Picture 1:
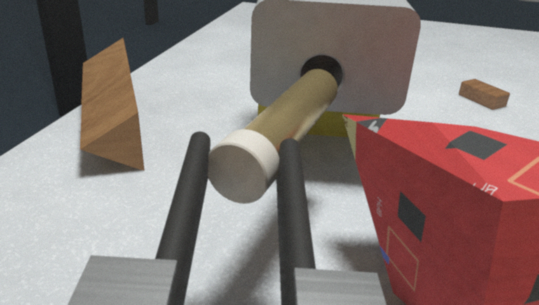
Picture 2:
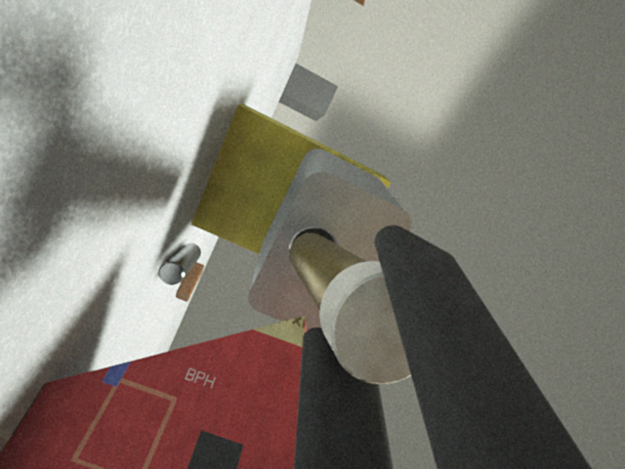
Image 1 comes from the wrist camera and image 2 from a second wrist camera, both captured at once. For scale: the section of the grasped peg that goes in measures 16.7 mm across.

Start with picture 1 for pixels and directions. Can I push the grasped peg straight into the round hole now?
No. Tilt the grasped peg's rear end 18° right and 4° away from the camera, pivoting on its tip. Move the grasped peg 1 mm right and 2 mm toward the camera. Then push it straight in.
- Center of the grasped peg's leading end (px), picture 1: [318, 88]
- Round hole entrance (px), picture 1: [321, 76]
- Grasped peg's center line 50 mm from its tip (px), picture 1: [274, 134]
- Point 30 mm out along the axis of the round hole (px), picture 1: [322, 103]
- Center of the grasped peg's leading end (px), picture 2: [310, 254]
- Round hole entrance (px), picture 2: [313, 249]
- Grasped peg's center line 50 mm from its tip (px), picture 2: [343, 286]
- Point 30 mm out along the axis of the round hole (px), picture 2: [315, 287]
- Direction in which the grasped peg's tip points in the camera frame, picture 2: [-0.17, -0.11, 0.98]
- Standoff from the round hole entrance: 8 mm
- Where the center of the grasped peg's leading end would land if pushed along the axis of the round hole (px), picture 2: [310, 245]
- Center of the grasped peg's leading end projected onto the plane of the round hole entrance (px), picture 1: [318, 81]
